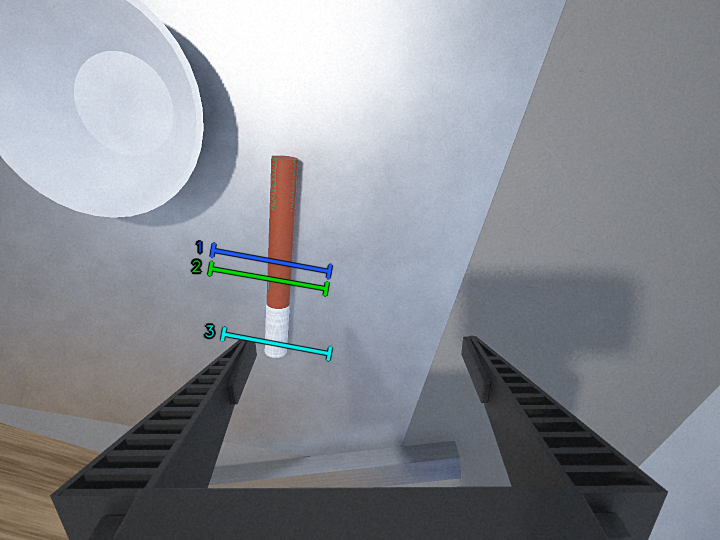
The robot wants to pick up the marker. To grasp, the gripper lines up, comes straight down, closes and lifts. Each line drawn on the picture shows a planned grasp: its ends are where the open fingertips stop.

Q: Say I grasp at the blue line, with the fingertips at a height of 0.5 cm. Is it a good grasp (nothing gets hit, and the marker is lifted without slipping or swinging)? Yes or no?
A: Yes
